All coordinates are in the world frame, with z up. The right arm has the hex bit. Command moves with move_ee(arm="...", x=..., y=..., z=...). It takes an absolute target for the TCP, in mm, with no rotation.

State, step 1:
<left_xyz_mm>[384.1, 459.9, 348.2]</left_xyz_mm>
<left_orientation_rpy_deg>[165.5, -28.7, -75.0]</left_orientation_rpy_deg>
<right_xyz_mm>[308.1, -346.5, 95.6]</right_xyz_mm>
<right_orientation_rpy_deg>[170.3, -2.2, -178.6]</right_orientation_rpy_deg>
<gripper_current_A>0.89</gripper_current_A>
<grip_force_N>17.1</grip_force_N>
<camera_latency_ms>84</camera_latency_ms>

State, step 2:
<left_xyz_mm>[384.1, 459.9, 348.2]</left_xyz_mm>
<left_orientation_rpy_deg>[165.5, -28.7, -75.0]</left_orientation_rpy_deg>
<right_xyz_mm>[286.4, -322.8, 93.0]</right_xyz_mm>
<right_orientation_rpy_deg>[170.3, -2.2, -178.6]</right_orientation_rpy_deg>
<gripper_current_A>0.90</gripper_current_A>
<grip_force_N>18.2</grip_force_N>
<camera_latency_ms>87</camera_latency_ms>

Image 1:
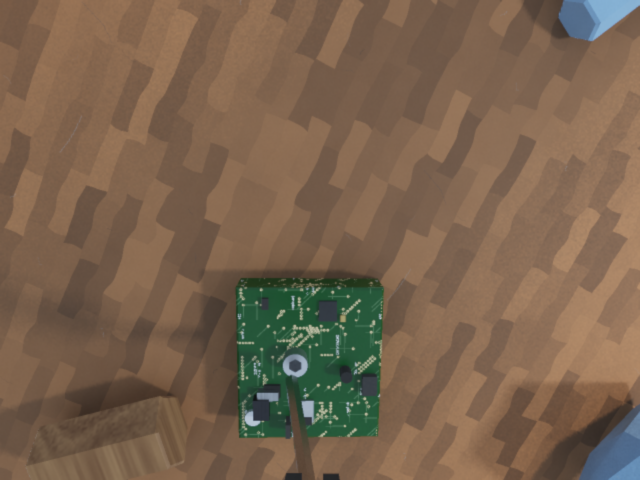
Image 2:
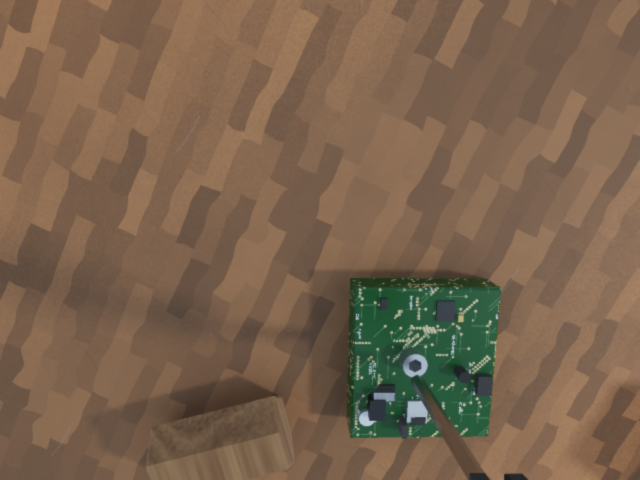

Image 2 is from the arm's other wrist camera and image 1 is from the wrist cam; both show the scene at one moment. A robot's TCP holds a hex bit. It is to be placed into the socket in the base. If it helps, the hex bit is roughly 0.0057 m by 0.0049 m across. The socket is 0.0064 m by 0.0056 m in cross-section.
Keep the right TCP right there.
move_ee(arm="right", x=286.4, y=-322.8, z=93.0)

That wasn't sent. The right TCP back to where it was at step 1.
move_ee(arm="right", x=308.1, y=-346.5, z=95.6)
